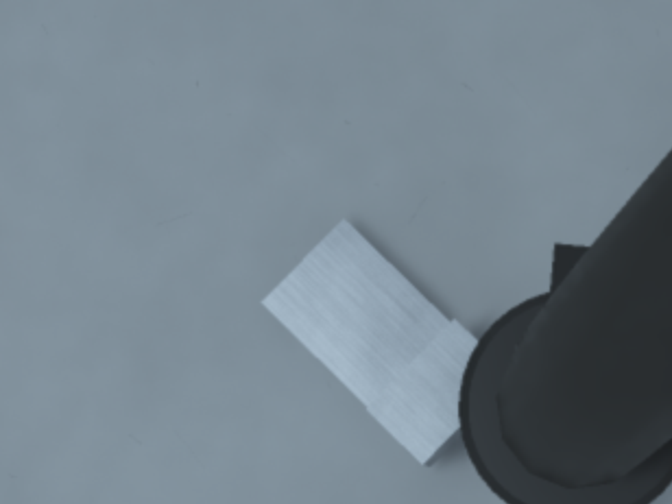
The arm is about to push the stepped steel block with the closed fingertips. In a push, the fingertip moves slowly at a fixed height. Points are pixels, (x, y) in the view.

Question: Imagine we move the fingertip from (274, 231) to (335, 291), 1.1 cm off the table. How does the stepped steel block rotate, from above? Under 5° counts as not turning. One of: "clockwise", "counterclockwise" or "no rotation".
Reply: no rotation
